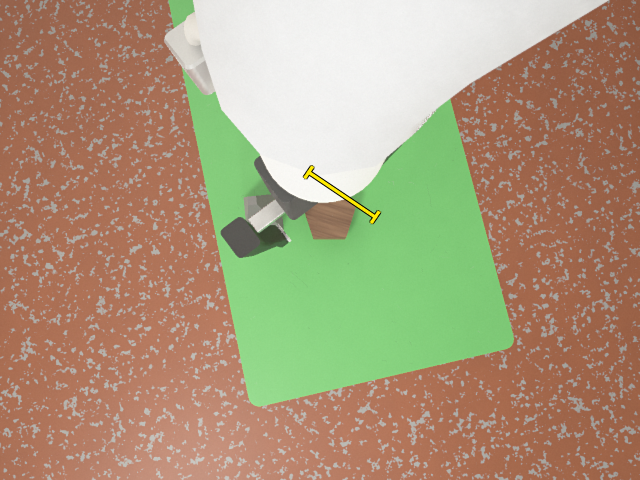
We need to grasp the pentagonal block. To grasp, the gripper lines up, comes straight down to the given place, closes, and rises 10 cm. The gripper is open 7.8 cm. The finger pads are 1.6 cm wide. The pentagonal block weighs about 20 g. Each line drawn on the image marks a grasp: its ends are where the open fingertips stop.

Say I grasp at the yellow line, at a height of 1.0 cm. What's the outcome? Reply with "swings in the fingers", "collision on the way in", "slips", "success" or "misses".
success

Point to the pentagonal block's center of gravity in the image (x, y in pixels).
[329, 216]
